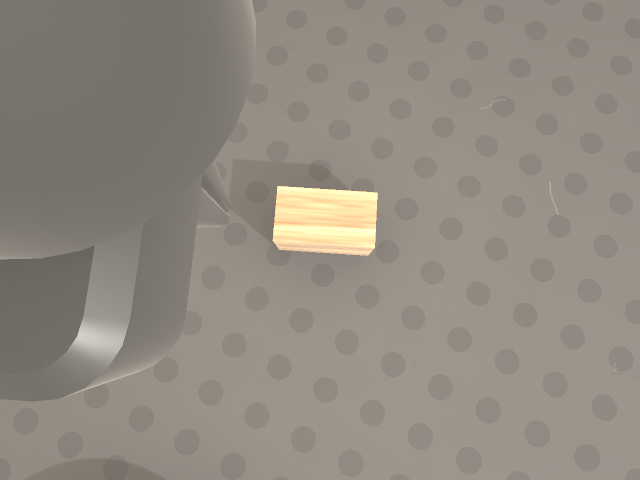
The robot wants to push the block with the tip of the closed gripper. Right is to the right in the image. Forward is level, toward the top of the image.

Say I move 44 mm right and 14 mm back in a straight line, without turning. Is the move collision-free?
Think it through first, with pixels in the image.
Path of the gripper's tip: [220, 212] to [320, 243]
Height above the table: 20 mm to 20 mm
After 22 mm, a finger hits the block at [276, 219].
Answer: No.
